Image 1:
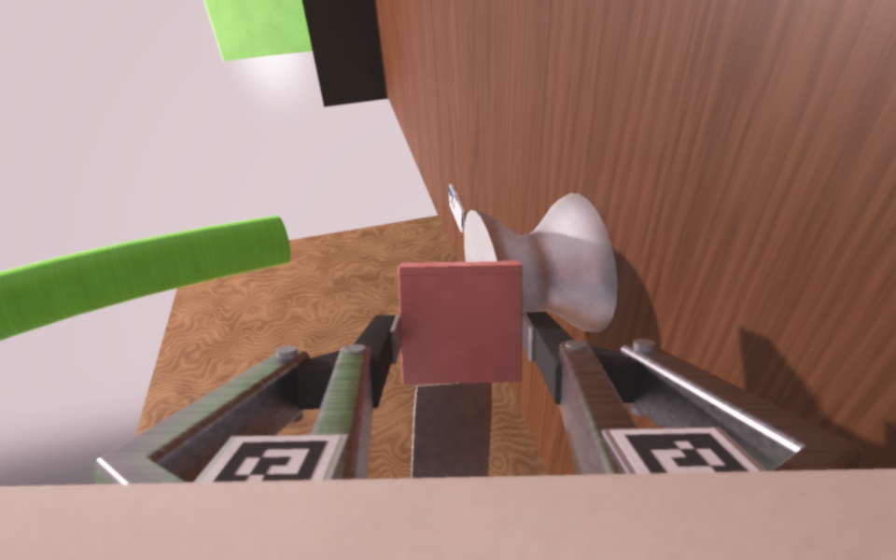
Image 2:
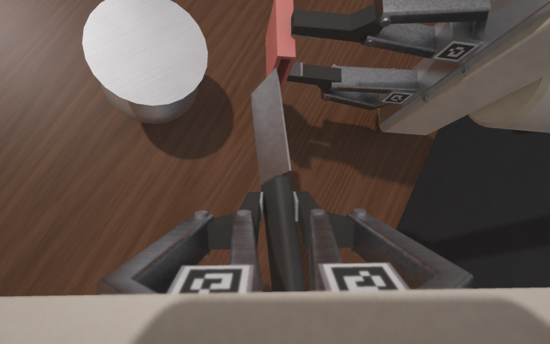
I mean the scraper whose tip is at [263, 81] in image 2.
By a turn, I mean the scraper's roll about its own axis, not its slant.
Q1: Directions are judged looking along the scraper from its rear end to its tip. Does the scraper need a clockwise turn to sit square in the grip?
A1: no
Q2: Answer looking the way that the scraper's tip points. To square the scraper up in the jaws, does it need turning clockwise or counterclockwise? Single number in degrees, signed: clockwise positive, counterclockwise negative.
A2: -31
